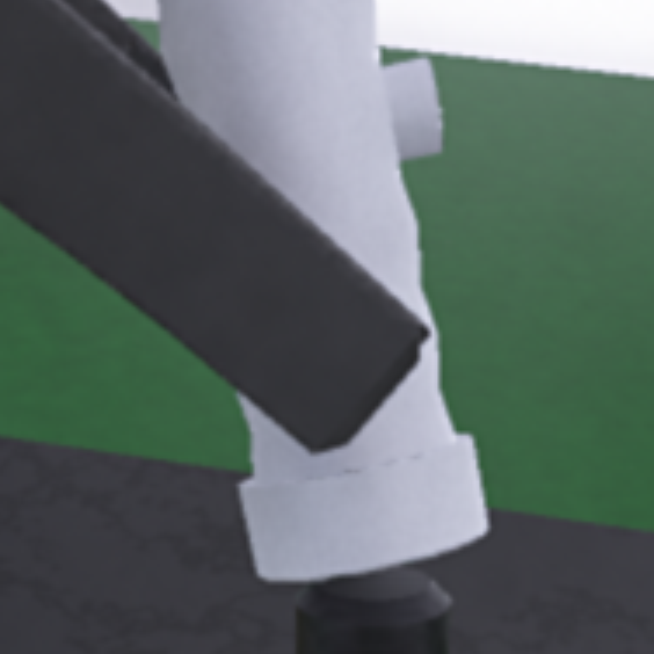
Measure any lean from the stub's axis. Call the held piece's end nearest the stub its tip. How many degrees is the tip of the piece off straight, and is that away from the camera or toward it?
8°, toward the camera
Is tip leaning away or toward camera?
toward
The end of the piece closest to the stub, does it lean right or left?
It leans right.
